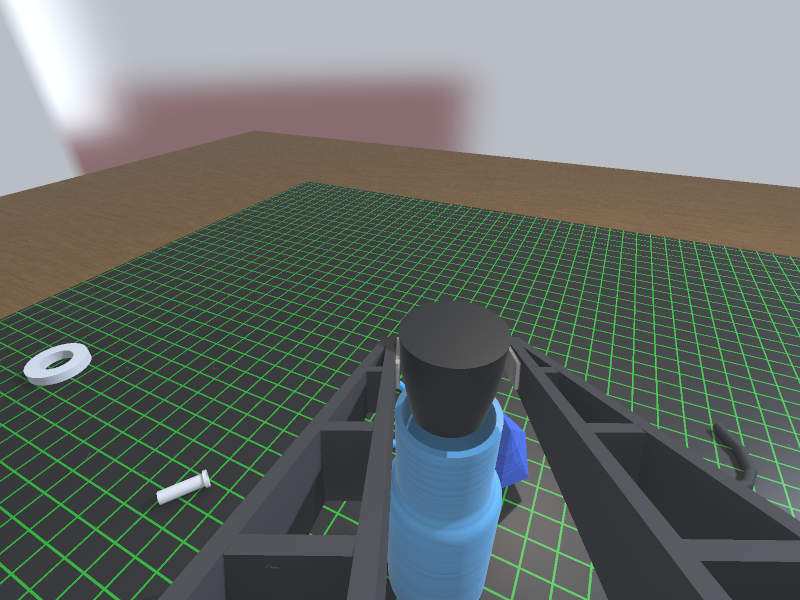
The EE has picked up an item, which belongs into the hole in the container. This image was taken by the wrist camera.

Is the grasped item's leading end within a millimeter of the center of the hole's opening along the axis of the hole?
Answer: yes

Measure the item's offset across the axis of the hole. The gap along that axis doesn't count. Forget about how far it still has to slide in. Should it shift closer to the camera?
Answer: Yes

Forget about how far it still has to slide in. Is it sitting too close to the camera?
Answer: No

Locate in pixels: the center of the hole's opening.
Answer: (448, 411)

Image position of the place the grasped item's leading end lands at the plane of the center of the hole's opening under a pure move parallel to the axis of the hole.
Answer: (448, 407)

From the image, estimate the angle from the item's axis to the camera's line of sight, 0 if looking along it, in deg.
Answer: 42.8°

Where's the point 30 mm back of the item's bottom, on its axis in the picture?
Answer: (453, 342)

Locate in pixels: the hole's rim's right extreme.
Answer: (496, 417)

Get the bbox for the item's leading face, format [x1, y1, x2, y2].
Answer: [410, 381, 485, 438]

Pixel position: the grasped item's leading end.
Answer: (448, 407)

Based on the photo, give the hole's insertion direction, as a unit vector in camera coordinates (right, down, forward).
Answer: [0.01, 0.84, 0.54]

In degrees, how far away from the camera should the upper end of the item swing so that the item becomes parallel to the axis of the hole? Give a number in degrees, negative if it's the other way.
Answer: 0.0

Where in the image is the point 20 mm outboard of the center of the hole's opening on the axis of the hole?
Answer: (451, 369)

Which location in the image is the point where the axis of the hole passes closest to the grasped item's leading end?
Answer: (448, 411)

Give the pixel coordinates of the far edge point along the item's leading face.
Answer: (450, 381)

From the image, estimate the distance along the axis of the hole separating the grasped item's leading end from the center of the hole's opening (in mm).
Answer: 0.1 mm
